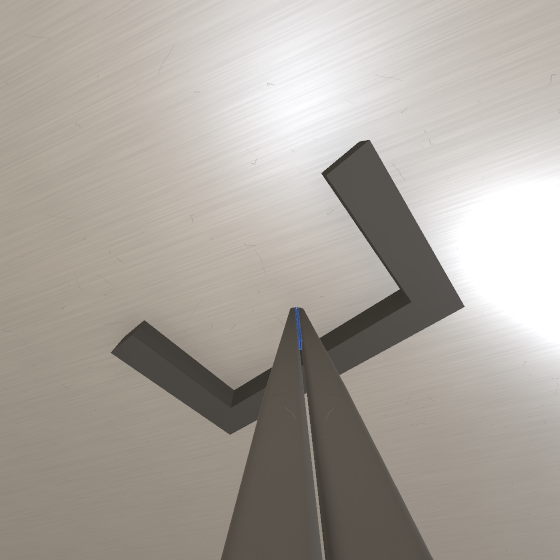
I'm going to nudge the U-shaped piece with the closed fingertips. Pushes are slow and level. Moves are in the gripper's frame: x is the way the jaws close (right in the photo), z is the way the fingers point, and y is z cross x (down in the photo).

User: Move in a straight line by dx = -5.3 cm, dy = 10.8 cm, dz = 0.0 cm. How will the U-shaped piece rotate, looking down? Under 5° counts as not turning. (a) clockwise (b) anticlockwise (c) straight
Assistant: b
